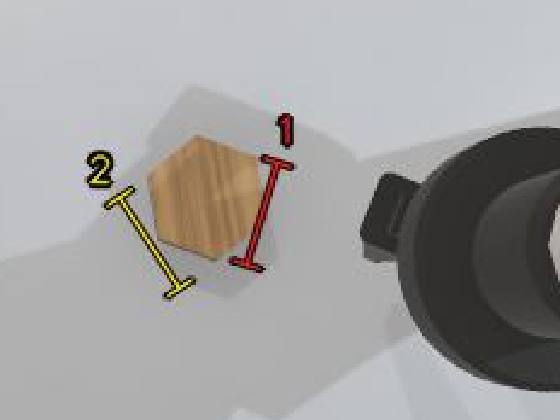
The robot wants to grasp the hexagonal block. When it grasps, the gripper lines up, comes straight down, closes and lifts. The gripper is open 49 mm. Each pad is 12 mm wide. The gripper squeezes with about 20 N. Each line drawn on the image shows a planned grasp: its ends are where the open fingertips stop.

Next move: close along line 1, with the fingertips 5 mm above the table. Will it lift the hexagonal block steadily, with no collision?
No
